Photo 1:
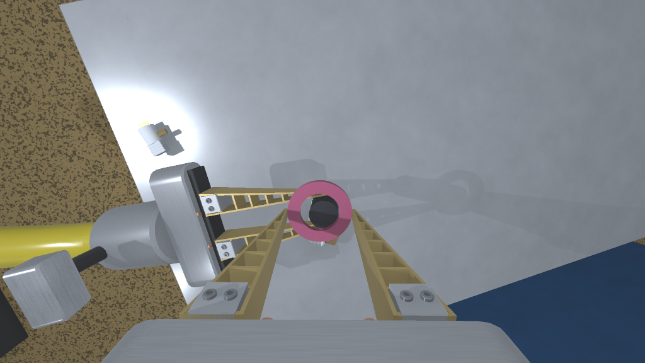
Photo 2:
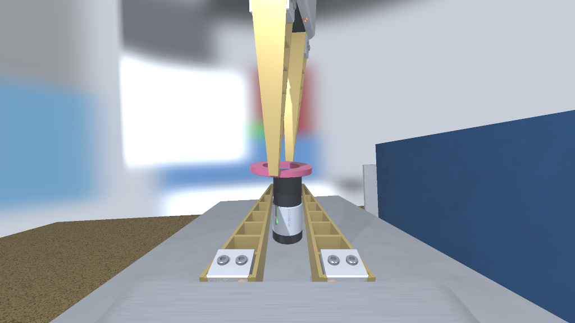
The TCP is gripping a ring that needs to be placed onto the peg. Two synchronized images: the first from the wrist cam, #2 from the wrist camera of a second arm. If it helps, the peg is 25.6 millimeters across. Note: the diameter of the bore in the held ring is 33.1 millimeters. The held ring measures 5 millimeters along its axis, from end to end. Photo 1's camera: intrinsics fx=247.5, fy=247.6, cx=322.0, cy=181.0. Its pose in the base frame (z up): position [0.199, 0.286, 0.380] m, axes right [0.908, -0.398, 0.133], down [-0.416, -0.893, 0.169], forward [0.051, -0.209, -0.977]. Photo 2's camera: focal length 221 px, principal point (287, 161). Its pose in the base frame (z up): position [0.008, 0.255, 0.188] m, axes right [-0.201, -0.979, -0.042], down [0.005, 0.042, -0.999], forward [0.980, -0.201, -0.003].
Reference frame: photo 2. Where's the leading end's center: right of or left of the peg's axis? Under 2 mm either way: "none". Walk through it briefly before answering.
Leading end at (281, 170), peg at (287, 172)
Gap along the axis ≈ 1.9 mm
Pushed straight on, it lands at (281, 173)
Its miss has a component of 6.1 px left
Scale that way ≈ 1.14 px/mm
Offset = 6.1 / 1.14 = 5.4 mm
Final answer: Left
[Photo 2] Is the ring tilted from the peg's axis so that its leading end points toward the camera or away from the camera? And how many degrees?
Toward, 3°
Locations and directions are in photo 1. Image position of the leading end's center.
(319, 210)
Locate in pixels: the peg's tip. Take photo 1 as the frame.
(323, 215)
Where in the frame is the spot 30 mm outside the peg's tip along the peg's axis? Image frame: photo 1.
(321, 230)
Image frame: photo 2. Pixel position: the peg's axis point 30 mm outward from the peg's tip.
(287, 138)
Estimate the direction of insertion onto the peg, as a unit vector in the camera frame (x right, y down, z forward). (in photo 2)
[0.00, 0.98, 0.20]
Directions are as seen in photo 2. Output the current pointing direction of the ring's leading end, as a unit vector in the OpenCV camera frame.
[-0.03, 0.99, 0.15]
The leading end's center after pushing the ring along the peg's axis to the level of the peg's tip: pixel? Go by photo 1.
(319, 209)
